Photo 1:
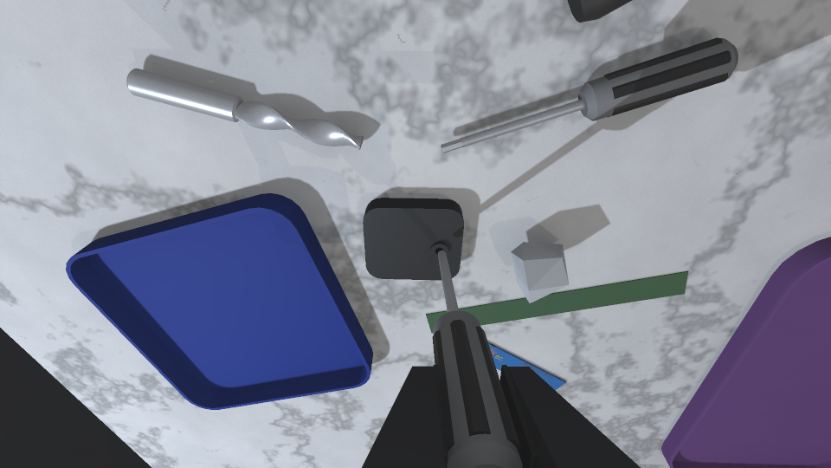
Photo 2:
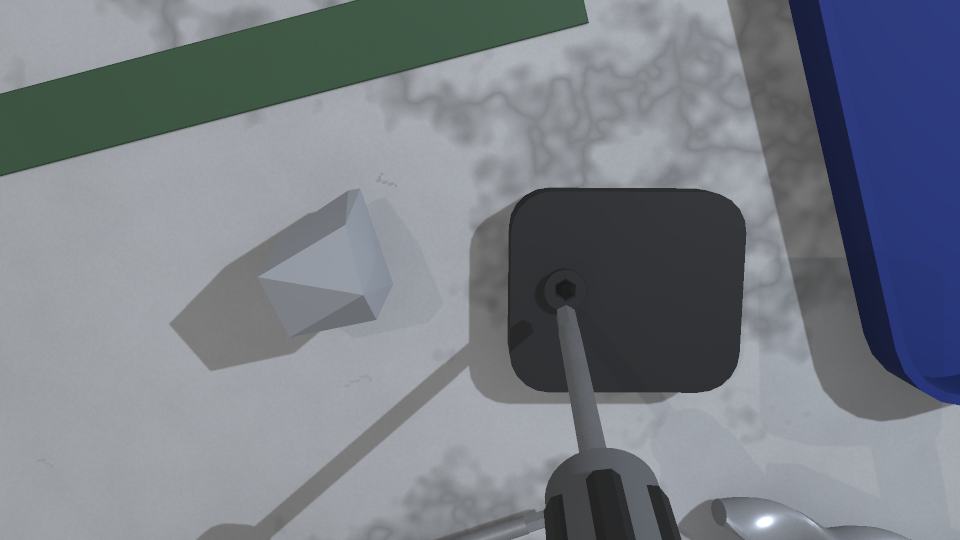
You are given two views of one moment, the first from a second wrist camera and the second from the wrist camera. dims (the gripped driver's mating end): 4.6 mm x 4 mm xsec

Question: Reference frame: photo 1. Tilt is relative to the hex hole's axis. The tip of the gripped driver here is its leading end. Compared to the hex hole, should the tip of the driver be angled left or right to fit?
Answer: Right.

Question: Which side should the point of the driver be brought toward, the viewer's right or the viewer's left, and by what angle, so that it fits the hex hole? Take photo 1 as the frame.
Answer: The viewer's right, 3°

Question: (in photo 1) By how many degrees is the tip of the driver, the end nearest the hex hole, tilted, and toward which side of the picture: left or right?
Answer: 3° to the left

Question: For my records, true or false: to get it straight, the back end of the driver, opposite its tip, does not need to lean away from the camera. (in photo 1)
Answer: False

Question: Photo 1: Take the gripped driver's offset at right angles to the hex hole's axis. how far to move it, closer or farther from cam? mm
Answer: farther, 3.7 mm

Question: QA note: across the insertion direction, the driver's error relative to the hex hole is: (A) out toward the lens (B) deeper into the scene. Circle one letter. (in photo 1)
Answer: A

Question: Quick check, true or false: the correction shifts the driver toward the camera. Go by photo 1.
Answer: False

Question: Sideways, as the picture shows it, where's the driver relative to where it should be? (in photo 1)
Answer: Too far right

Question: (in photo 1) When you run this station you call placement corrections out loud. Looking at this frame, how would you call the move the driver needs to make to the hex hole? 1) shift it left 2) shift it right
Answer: 1

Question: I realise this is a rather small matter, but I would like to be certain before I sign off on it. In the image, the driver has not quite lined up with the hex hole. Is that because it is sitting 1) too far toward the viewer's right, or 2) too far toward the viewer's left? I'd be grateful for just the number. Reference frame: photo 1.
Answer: 1
